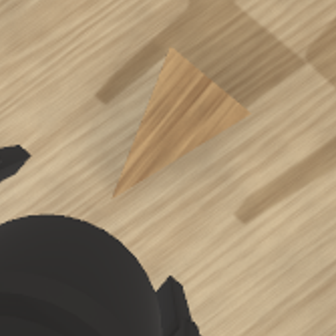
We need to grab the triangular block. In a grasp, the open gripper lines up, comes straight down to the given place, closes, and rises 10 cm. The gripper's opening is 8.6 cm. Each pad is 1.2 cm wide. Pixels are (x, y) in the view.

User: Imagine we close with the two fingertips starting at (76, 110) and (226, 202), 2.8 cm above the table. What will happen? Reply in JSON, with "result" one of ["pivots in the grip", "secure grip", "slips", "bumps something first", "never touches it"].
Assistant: {"result": "secure grip"}
